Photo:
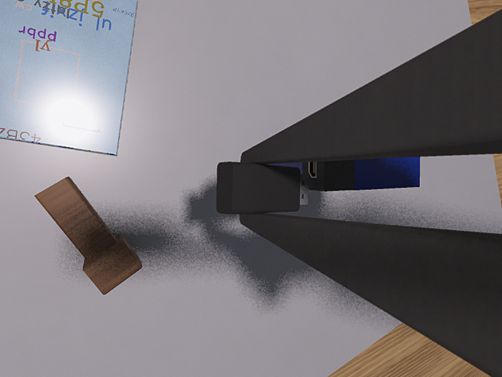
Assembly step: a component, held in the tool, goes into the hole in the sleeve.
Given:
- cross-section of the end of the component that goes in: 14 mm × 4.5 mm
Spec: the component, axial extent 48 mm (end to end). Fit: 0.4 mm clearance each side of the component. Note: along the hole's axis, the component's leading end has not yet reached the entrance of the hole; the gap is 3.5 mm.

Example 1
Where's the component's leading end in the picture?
(304, 189)

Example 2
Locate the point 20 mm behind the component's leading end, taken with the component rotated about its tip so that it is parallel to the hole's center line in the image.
(267, 191)

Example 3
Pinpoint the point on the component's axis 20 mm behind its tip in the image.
(275, 188)

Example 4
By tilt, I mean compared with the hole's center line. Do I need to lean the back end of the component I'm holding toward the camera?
No.

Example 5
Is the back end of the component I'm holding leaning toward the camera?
Yes.

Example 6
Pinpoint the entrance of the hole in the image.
(312, 161)

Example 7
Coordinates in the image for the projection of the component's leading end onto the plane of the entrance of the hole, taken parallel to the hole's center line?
(310, 189)

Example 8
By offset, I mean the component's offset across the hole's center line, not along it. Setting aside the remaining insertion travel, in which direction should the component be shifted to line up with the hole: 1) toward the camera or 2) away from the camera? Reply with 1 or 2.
1

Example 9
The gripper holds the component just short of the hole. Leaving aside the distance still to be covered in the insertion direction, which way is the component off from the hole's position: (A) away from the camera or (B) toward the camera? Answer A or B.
A

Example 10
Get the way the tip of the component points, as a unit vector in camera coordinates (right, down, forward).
[0.74, 0.02, 0.67]

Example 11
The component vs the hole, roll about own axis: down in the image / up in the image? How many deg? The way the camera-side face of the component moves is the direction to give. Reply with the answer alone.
2 degrees up

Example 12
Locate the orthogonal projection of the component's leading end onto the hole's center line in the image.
(306, 161)

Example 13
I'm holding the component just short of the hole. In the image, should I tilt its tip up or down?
Up

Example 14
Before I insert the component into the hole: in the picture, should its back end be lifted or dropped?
Dropped

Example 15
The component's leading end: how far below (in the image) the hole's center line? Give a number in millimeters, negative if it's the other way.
13.3

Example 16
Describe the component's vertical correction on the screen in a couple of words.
Move it up

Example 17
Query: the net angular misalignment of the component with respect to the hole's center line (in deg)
18
